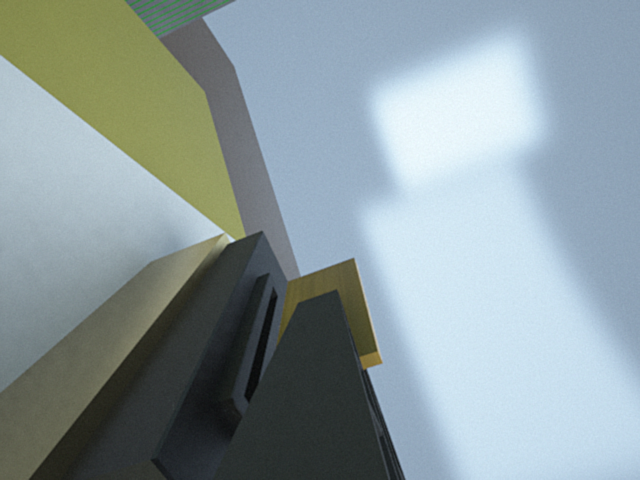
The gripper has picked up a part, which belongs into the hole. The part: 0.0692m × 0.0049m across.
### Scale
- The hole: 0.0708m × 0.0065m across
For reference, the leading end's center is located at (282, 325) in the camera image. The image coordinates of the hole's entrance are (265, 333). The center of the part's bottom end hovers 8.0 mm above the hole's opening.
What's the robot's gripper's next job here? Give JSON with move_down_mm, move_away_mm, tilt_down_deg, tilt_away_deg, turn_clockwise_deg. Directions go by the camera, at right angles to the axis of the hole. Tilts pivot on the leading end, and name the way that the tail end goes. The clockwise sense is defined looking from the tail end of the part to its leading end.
{"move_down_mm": 0.5, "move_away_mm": -0.2, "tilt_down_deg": 0, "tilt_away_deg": 0, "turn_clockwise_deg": 0}

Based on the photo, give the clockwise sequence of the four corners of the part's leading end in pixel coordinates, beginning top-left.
(287, 281), (291, 289), (274, 397), (268, 386)

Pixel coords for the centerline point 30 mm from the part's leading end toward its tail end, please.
(351, 302)

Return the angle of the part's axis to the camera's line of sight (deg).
72°

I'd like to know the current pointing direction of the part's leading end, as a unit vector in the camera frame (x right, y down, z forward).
[-0.93, 0.35, 0.13]

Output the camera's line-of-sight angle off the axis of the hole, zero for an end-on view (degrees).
69°

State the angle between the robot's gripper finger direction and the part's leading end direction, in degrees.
90°

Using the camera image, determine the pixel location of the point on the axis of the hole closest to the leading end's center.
(283, 327)

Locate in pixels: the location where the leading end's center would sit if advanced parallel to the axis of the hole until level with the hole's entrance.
(265, 332)

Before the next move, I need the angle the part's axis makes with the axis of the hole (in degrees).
0°
